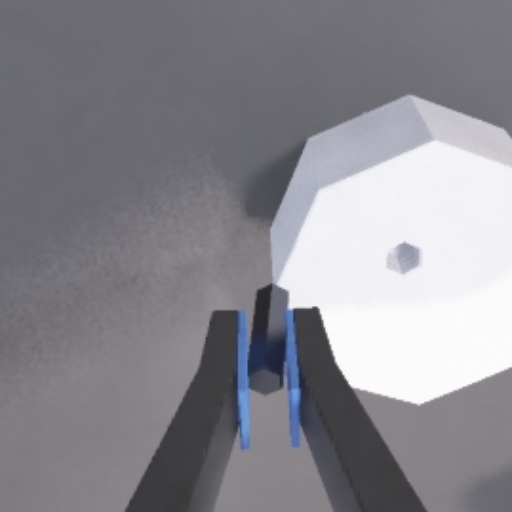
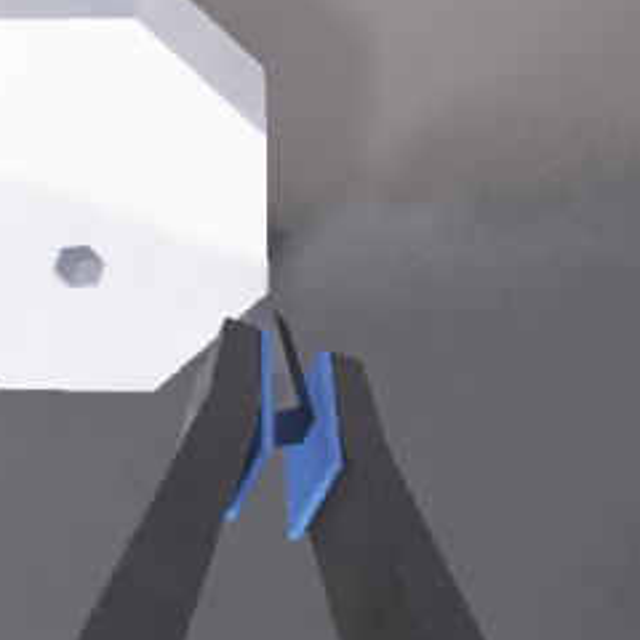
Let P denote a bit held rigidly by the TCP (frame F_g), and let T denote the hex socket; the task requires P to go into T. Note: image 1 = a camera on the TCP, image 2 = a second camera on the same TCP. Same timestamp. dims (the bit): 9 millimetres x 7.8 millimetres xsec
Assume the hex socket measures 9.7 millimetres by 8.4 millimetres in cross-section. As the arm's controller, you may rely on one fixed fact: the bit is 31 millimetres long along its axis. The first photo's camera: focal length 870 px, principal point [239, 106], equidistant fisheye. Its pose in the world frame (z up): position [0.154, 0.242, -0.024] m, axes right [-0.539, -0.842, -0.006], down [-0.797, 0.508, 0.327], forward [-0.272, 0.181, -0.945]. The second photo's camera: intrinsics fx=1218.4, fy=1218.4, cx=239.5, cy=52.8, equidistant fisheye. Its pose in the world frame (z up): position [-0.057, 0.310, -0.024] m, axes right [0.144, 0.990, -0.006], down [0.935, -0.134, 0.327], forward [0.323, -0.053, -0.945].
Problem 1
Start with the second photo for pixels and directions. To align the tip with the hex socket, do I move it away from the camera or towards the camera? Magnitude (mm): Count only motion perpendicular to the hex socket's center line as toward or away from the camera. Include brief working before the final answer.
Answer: The second photo: tip at [262, 328], hex socket at [79, 268]
The first photo: tip at [273, 296], hex socket at [403, 260]
Let g be the gap along the axis, d the offset away from the second photo's camera, and s the offset to the right in the second photo
s ≈ 33.1 mm
In the second photo it looks 2.3 mm out along the axis: 0.5 g + 0.85 d - 0.13 s = 2.3
In the first photo it looks -1.5 mm out along the axis: 0.51 g - 0.86 d - 0.05 s = -1.5
Solving: g = 6.7 mm, d = 3.8 mm
Final answer: towards, 3.8 mm
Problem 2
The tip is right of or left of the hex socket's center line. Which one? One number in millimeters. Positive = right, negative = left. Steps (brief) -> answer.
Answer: Tip at [262, 328], hex socket at [79, 268]
Gap along the axis ≈ 6.6 mm
Pushed straight in, it lands at [262, 308]
Its miss has a component of 186.1 px right
Scale that way ≈ 5.62 px/mm
Offset = 186.1 / 5.62 = 33.1 mm
Final answer: 33.1
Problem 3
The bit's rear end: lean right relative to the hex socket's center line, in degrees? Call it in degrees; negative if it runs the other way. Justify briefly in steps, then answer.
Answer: Tip at [262, 328]
30 mm back along its center line: [286, 422]
If it were straight, that would be at [264, 430]
The difference has a component of 20.8 px right
At about 6.51 px/mm, that's 20.8 / 6.51 = 3.2 mm
Its rear end leans asin(3.2 / 30) = 6° that way, so its tip points left
Final answer: 6
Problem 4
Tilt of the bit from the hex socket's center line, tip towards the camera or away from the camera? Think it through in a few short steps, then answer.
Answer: Tip at [262, 328]
30 mm back along its center line: [286, 422]
If it were straight, that would be at [264, 430]
The difference has a component of 9.0 px towards the camera
At about 5.21 px/mm, that's 9.0 / 5.21 = 1.7 mm
Its rear end leans asin(1.7 / 30) = 3° that way, so its tip points away from the camera
Final answer: away
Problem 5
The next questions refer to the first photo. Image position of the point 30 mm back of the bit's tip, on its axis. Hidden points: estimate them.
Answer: [264, 378]
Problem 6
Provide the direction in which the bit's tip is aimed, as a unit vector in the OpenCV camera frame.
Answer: [0.09, -0.41, 0.91]
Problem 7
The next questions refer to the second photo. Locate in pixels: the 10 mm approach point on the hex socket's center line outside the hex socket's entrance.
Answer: [72, 297]
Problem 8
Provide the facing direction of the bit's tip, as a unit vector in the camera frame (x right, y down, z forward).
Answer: [-0.11, -0.28, 0.95]
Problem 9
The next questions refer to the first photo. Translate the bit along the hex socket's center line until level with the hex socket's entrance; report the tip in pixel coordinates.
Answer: [272, 282]
